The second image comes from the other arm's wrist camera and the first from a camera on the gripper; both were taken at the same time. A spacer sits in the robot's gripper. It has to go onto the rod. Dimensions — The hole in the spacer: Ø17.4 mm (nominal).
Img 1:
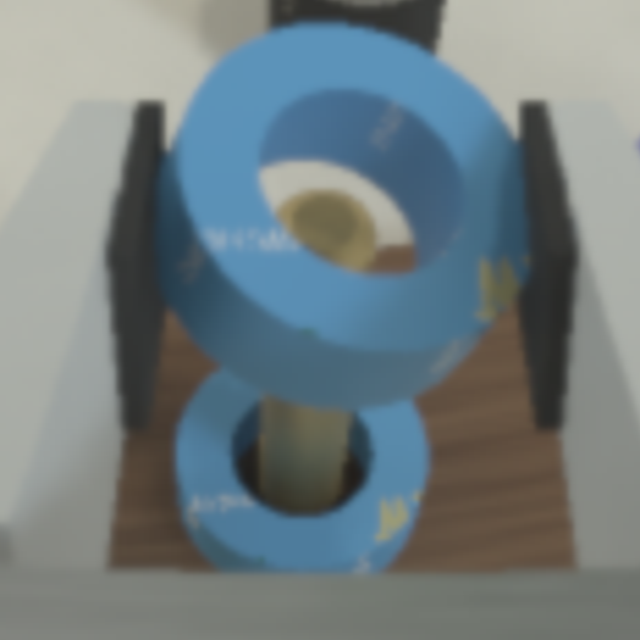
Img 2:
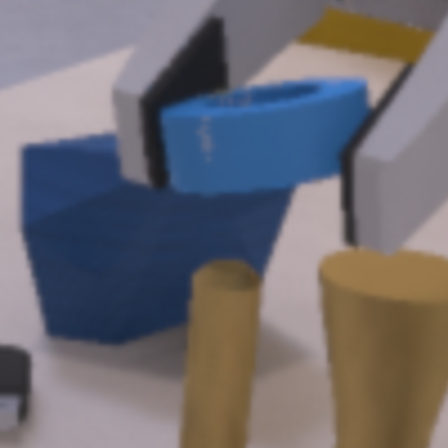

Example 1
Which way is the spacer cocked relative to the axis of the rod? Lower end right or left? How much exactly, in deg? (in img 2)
Right, 13°
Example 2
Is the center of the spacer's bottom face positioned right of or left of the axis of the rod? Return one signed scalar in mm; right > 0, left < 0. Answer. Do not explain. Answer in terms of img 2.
5.1
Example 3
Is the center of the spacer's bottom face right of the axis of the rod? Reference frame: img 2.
Yes
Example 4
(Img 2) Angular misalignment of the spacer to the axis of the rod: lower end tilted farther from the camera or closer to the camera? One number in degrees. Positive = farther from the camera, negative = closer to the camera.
-7
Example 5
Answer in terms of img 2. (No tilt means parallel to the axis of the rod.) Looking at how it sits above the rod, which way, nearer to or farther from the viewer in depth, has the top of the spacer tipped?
Away from the viewer
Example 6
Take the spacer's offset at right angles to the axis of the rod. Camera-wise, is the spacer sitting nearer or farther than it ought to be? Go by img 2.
farther
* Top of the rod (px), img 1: [324, 222]
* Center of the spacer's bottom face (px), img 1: [320, 248]
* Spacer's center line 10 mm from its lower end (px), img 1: [358, 188]
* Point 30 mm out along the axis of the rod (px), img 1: [343, 26]
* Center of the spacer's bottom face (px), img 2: [273, 171]
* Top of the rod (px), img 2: [229, 266]
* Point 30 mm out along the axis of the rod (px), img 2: [248, 68]
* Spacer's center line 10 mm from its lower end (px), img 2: [264, 106]
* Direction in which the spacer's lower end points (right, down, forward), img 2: [0.17, 0.97, 0.15]
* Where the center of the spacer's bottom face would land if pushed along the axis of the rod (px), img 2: [265, 250]
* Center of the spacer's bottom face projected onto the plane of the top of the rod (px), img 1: [314, 317]
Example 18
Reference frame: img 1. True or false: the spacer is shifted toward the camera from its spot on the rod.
True
